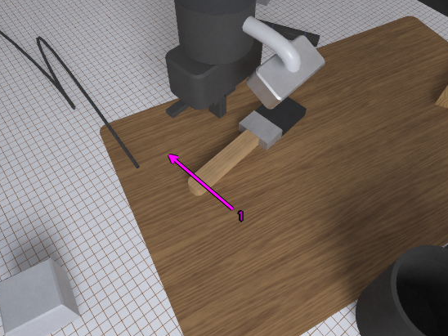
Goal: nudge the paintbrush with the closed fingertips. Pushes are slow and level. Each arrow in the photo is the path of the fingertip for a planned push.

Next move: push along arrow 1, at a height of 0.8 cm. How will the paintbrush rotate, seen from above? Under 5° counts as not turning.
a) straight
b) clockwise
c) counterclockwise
b
